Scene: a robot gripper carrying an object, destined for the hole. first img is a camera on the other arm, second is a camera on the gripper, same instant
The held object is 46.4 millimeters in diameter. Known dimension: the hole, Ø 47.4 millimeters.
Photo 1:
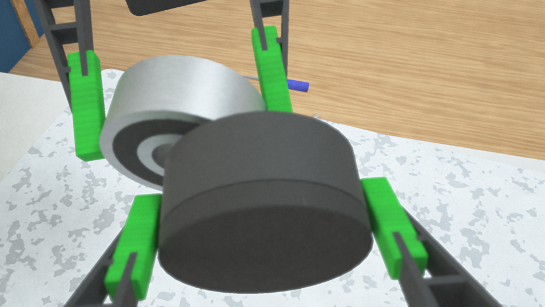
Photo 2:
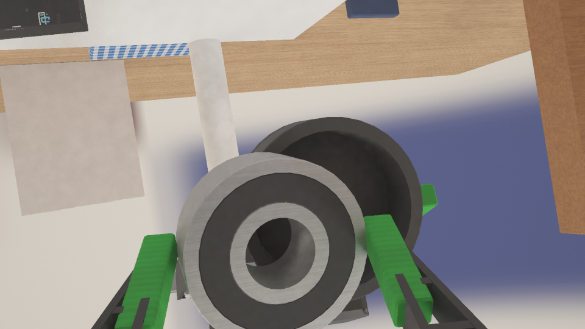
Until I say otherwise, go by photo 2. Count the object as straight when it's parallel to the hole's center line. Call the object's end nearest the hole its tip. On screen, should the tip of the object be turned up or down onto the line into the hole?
down
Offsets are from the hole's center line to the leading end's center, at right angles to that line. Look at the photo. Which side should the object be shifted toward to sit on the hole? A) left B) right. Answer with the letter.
B
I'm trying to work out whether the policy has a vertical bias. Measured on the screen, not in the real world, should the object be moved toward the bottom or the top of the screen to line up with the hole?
Top
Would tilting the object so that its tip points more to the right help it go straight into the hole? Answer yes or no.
yes
